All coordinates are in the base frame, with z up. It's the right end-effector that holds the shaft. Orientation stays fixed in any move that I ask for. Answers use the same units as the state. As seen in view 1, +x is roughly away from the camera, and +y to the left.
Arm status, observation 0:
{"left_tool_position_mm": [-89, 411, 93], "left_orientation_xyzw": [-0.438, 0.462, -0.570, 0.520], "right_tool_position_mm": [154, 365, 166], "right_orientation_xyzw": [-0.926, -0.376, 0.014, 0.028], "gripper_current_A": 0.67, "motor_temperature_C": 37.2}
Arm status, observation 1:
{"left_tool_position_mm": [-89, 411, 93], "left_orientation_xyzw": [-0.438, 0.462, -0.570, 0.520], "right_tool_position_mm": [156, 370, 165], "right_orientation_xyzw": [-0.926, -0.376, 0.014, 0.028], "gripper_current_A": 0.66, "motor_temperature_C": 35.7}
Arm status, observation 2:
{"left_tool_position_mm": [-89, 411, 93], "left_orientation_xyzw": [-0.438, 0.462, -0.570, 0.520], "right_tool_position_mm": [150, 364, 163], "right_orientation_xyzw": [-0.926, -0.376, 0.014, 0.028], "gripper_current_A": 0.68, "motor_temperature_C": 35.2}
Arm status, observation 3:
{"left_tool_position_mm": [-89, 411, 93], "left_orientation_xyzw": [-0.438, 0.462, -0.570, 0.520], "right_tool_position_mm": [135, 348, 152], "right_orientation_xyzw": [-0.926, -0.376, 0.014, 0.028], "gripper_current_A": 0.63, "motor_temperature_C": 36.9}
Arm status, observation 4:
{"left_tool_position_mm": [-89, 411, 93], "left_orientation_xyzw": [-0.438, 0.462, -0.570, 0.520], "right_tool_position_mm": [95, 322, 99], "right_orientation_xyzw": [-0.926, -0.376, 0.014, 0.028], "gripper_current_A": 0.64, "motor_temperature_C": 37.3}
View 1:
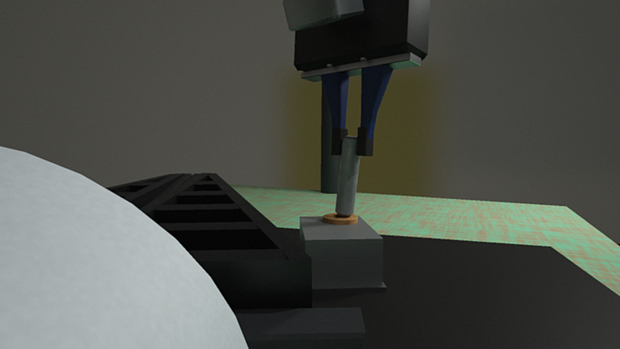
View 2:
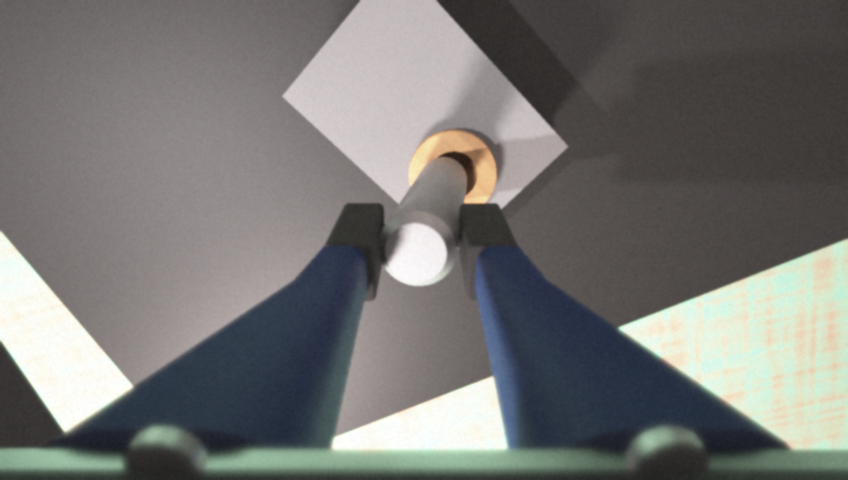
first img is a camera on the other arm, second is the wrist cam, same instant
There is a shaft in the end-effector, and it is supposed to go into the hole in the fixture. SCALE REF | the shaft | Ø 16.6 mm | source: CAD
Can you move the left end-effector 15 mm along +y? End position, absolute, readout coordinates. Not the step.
[-89, 426, 93]

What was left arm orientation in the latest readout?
[-0.438, 0.462, -0.570, 0.520]

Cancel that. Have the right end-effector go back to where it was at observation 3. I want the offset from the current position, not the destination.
[40, 26, 53]
